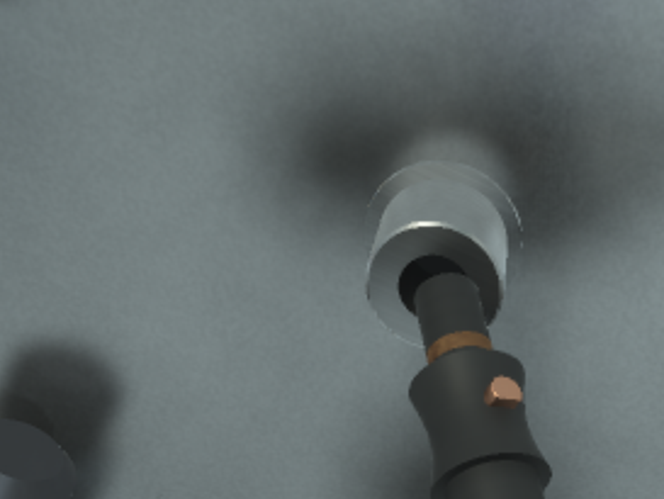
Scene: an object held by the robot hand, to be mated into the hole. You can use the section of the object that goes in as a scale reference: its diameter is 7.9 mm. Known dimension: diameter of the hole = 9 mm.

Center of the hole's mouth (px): (434, 289)
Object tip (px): (445, 293)
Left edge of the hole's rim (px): (398, 281)
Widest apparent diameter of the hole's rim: 74 px
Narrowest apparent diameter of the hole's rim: 66 px
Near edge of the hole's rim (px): (440, 255)
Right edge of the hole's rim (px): (470, 296)
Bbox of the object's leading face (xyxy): [413, 272, 477, 314]
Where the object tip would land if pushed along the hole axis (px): (447, 283)
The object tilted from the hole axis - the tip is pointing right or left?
Left
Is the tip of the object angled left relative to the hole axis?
Yes
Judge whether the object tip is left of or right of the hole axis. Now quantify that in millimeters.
Right, 1.4 mm
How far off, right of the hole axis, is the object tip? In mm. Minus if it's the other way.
1.4
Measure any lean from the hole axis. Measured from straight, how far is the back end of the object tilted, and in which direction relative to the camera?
23°, away from the camera
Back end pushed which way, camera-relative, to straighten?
Toward the camera.
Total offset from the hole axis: 1.8 mm
